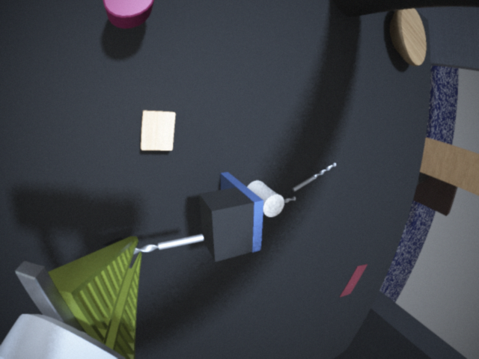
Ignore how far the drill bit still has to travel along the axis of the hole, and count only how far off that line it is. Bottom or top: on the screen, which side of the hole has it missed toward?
bottom

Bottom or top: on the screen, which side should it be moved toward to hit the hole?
top
